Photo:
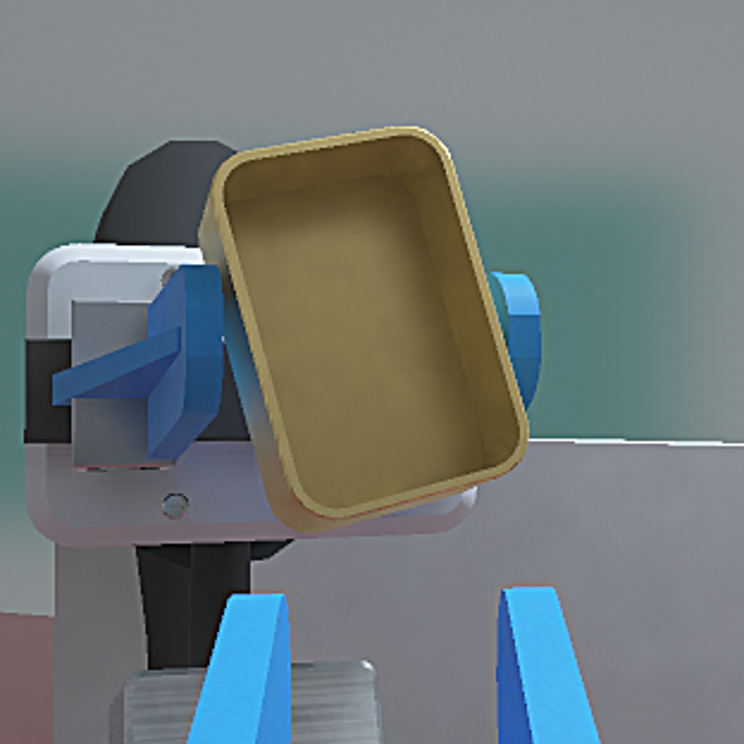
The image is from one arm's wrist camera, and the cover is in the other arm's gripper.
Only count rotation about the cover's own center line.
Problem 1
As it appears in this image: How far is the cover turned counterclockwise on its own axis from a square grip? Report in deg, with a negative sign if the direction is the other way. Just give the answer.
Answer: 13.5
